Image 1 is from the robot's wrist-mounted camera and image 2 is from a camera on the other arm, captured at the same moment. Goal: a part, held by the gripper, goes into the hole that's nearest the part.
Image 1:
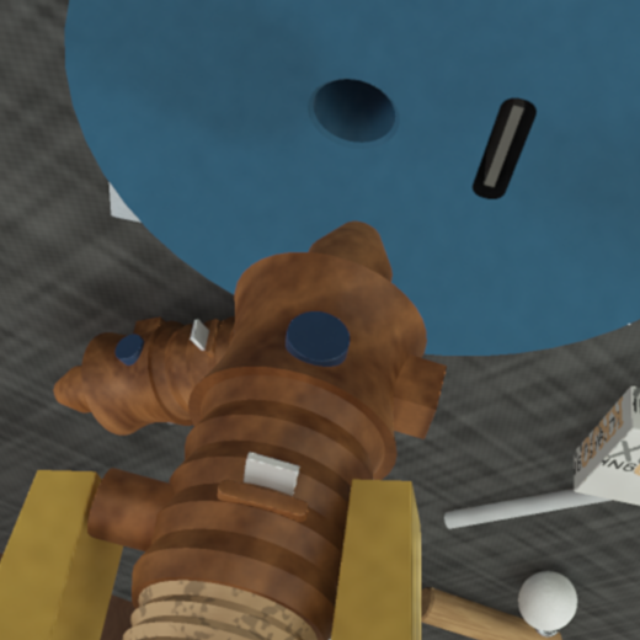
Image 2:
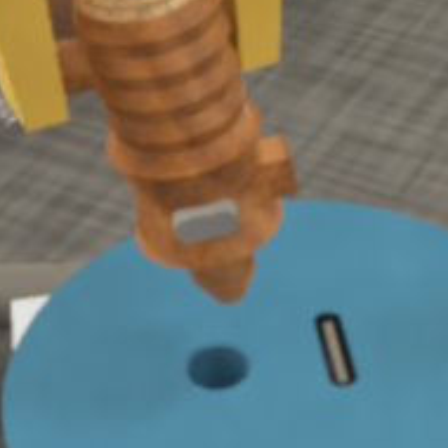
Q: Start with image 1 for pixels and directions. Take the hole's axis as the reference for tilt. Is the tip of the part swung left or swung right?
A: It's swung right.
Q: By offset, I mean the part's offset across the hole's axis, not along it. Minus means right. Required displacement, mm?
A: 3.8 mm
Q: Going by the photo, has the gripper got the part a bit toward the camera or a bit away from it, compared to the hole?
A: A bit away from the camera, 3.2 mm.
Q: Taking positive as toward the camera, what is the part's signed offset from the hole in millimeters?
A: -3.2 mm
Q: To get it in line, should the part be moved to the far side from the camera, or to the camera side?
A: To the camera side, 3.2 mm.
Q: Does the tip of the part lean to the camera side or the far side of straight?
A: It leans to the far side, by 3°.
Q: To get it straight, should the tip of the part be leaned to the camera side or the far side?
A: Lean it 3° to the camera side.
